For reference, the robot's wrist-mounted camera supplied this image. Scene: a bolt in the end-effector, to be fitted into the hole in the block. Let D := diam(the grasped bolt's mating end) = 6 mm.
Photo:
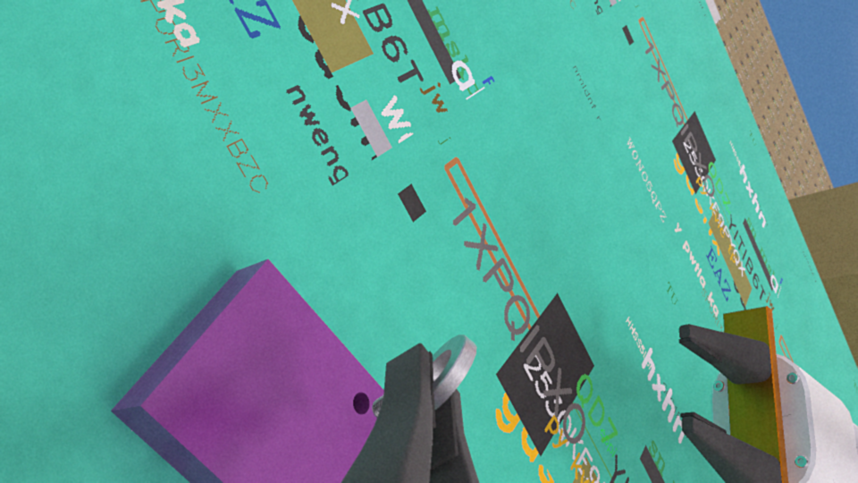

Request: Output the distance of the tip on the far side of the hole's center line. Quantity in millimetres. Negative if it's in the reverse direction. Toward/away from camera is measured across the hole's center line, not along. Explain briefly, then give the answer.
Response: Tip at [381, 409], hole at [361, 403]
Gap along the axis ≈ 27.5 mm
Pushed straight in, it lands at [317, 416]
Its miss has a component of 44.5 px closer to the camera
Scale that way ≈ 2.61 px/mm
Offset = 44.5 / 2.61 = 17.0 mm
Answer: -17.0
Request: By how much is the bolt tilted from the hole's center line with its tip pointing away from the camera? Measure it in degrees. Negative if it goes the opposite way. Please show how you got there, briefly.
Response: Tip at [381, 409]
30 mm back along its center line: [441, 373]
If it were straight, that would be at [466, 400]
The difference has a component of 17.1 px closer to the camera
At about 2.82 px/mm, that's 17.1 / 2.82 = 6.1 mm
Its tail end leans asin(6.1 / 30) = 12° that way, so its tip points farther from the camera
Answer: +12
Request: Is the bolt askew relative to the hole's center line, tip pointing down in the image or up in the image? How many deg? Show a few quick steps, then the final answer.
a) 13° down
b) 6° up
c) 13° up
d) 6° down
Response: Tip at [381, 409]
30 mm back along its center line: [441, 373]
If it were straight, that would be at [466, 400]
The difference has a component of 29.0 px up in the image
At about 4.34 px/mm, that's 29.0 / 4.34 = 6.7 mm
Its tail end leans asin(6.7 / 30) = 13° that way, so its tip points down in the image
Answer: a
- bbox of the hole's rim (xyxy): [352, 392, 369, 414]
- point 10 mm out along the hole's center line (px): [383, 400]
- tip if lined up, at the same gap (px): [424, 395]
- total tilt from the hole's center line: 17°
